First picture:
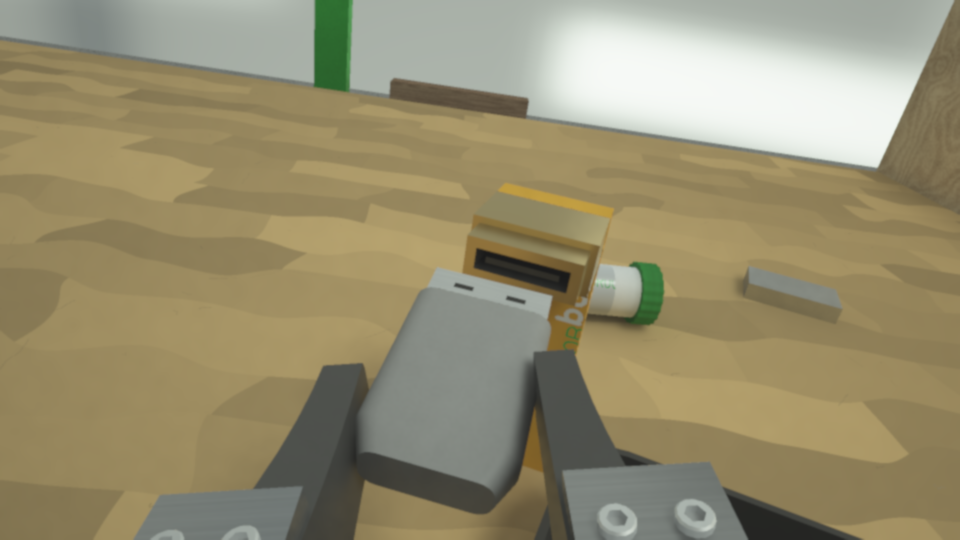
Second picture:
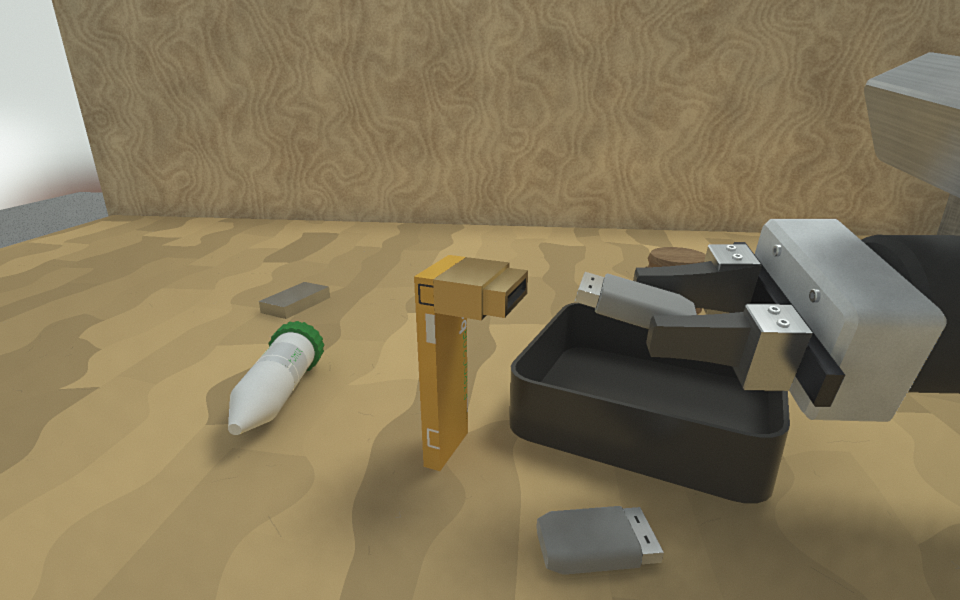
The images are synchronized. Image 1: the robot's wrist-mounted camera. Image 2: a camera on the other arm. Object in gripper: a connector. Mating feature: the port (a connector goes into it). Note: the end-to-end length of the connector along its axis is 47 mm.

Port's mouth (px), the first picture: [520, 270]
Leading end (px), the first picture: [492, 290]
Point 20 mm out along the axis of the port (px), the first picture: [498, 304]
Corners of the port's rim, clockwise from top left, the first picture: [476, 247], [571, 272], [566, 293], [473, 268]
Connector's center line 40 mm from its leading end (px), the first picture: [437, 447]
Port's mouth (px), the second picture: [517, 293]
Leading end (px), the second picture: [579, 285]
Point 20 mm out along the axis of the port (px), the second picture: [560, 299]
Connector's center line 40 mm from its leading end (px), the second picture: [675, 314]
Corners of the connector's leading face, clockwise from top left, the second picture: [584, 271], [581, 282], [574, 301], [578, 289]
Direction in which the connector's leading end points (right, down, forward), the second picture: [-0.94, -0.30, 0.18]
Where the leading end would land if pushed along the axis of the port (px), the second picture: [517, 277]
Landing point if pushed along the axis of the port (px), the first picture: [524, 244]
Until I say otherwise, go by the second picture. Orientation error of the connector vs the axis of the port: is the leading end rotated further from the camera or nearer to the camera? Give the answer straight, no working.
Nearer
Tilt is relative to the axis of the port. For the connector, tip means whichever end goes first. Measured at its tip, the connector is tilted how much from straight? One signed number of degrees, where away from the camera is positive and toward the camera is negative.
-10°
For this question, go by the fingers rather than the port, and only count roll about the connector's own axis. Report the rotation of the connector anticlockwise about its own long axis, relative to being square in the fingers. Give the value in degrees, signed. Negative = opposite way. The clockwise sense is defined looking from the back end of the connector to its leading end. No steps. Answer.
-11
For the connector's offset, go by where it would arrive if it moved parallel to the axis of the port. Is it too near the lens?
Yes
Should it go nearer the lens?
No
